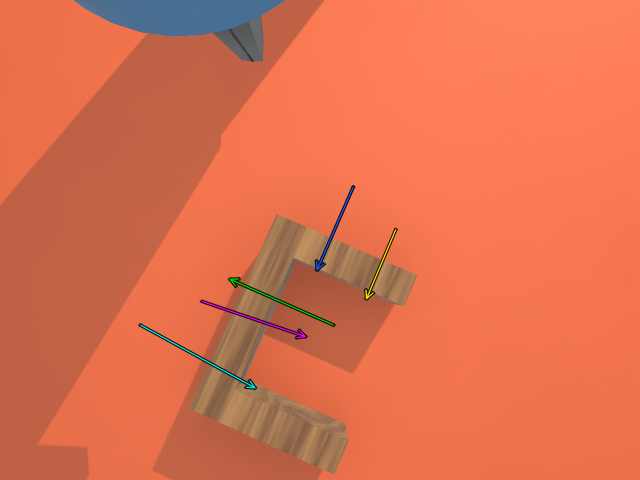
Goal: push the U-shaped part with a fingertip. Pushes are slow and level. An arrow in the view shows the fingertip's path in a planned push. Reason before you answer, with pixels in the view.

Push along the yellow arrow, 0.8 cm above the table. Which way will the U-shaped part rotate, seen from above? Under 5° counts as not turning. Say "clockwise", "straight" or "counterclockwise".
Center of mass: [289, 330]
Path: [395, 229] to [366, 298]
Looking along the push, its line passes 3.0 cm left of the center of mass.
Pushing on the left turns it clockwise.
Answer: clockwise
